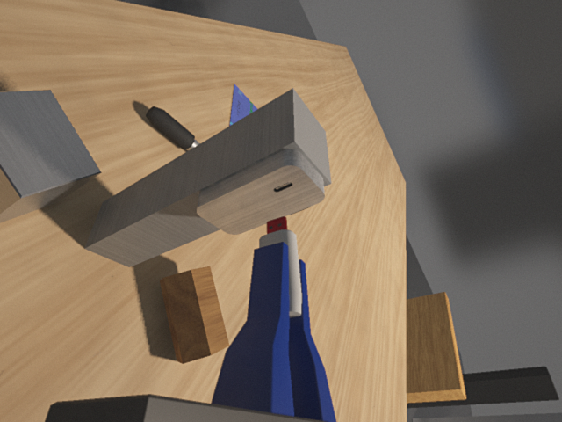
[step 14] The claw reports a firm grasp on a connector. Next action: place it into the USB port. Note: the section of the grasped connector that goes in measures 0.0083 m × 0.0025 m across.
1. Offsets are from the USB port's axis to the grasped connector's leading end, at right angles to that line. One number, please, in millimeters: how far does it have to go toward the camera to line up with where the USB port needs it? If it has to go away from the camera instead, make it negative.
+1.6 mm
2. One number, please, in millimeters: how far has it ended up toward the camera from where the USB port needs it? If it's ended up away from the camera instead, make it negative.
-1.6 mm
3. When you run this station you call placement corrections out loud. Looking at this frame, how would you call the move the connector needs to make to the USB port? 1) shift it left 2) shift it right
2
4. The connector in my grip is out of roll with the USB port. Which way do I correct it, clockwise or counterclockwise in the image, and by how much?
Counterclockwise, by 7°.
